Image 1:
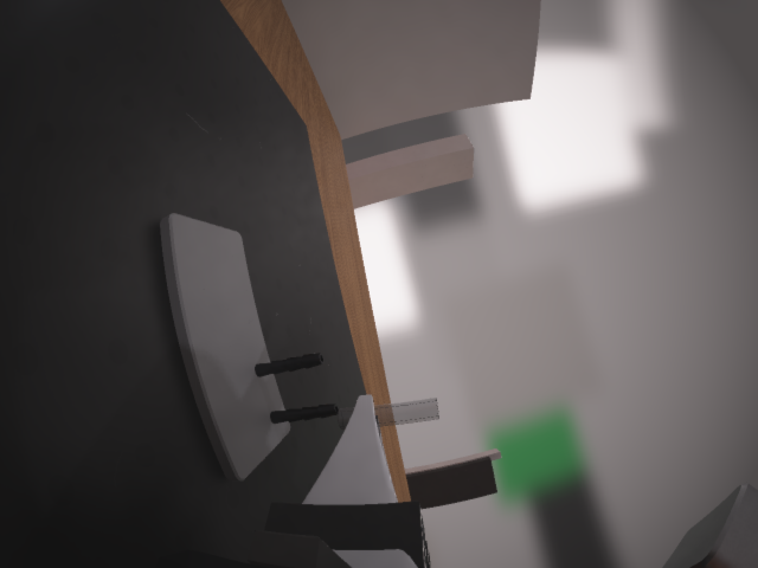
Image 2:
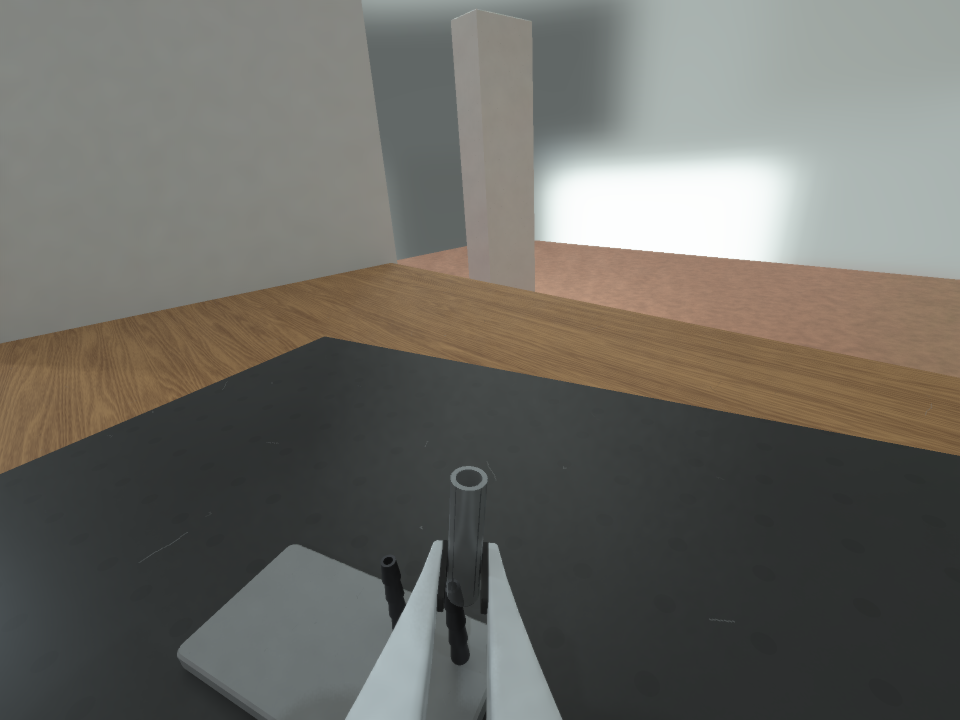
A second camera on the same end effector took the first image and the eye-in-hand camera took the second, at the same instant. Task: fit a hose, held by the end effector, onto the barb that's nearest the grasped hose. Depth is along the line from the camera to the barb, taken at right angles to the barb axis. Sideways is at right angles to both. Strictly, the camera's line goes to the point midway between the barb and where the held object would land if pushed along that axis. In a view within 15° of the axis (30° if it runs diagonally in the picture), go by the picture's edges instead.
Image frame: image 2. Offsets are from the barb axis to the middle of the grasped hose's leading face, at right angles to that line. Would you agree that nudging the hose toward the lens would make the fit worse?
Yes
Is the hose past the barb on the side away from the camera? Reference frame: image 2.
No
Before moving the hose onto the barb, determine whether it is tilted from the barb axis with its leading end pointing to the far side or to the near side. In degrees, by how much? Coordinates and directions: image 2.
far side, 1 degree
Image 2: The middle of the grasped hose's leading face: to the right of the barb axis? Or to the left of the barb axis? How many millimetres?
right, 2.8 mm
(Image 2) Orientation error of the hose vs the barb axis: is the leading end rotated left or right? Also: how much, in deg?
left, 6 degrees
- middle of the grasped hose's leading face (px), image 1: (340, 419)
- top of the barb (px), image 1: (336, 409)
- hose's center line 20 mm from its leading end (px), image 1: (390, 414)
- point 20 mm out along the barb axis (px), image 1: (385, 400)
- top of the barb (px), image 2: (451, 586)
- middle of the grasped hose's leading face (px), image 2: (463, 592)
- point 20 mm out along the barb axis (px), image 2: (444, 531)
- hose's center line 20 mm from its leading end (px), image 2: (465, 537)
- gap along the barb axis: 0.6 mm
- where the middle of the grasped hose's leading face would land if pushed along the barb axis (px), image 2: (463, 594)
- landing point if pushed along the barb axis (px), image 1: (339, 419)
